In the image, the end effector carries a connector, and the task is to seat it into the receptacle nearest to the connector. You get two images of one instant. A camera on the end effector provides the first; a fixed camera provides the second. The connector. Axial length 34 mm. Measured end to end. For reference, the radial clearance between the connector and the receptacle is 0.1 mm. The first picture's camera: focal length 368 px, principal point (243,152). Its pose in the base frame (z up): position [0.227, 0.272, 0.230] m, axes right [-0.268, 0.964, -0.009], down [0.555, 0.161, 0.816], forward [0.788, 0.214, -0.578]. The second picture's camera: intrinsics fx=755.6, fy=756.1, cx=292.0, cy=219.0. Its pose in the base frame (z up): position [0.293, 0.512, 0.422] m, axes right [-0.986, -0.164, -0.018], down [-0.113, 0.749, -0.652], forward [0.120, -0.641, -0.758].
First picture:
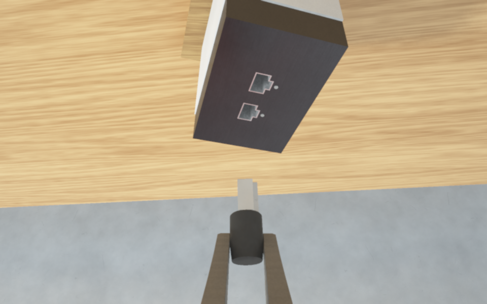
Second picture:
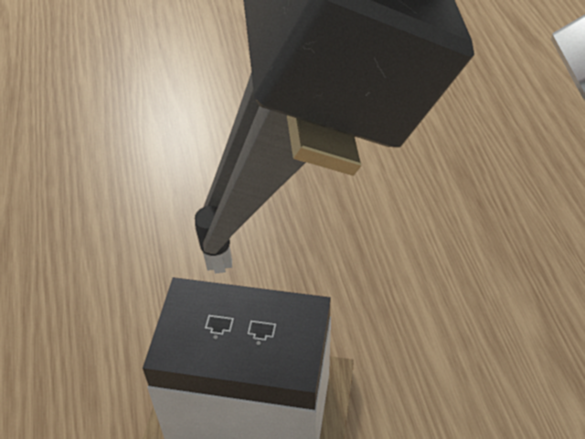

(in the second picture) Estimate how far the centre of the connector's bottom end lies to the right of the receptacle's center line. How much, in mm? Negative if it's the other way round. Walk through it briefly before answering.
Tip at (219,263), receptacle at (219,323)
Gap along the axis ≈ 47.4 mm
Pushed straight in, it lands at (228,320)
Its miss has a component of 9.1 px right
Scale that way ≈ 1.99 px/mm
Offset = 9.1 / 1.99 = 4.6 mm
Final answer: 4.6
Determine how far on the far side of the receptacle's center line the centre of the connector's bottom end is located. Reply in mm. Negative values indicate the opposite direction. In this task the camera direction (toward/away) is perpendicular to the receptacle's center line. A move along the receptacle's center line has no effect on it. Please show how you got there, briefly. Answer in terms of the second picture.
The second picture: tip at (219,263), receptacle at (219,323)
The first picture: tip at (244,184), receptacle at (247,112)
Let g be the gap along the axis, d the offset away from the second picture's camera, and s the offset to the right in the second picture
s ≈ 4.6 mm
In the second picture it looks 26.7 mm out along the axis: 0.55 g + 0.83 d - 0.01 s = 26.7
In the first picture it looks 32.5 mm out along the axis: 0.75 g + 0.05 d - 0.66 s = 32.5
Solving: g = 47.3 mm, d = 0.9 mm
Final answer: 0.9
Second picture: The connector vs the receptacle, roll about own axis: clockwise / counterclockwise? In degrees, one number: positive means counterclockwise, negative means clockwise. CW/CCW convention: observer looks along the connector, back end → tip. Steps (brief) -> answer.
Across its tip, its midline runs from (207,265) to (232,262)
Matched to the receptacle, that would run from (207,262) to (231,264)
So it's rolled about 16° counterclockwise
Final answer: 16
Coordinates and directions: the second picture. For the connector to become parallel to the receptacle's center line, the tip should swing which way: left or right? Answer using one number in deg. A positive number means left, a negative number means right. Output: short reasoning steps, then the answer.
Tip at (219,263)
30 mm back along its center line: (210,223)
If it were straight, that would be at (213,221)
The difference has a component of 3.3 px left
At about 2.34 px/mm, that's 3.3 / 2.34 = 1.4 mm
Its back end leans asin(1.4 / 30) = 3° that way, so its tip points right
Final answer: 3
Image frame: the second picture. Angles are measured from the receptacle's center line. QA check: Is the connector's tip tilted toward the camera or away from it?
The tip is tilted 2° away from the camera.
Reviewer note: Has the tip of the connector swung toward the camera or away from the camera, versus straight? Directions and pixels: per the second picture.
The tip has swung 2° away from the camera.
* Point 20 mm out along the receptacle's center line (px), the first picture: (247,141)
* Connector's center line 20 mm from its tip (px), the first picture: (246,226)
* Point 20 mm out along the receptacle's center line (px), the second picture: (215,300)
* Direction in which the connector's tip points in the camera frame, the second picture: [0.06, 0.62, 0.78]
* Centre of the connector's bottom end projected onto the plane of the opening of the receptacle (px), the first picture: (245,106)
